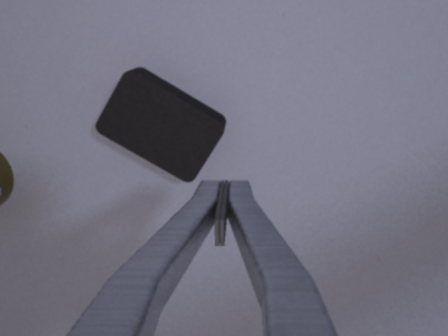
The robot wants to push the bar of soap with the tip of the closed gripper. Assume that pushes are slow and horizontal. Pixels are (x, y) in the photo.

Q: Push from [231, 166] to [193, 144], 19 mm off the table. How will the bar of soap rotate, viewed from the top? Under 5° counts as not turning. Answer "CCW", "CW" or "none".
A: none
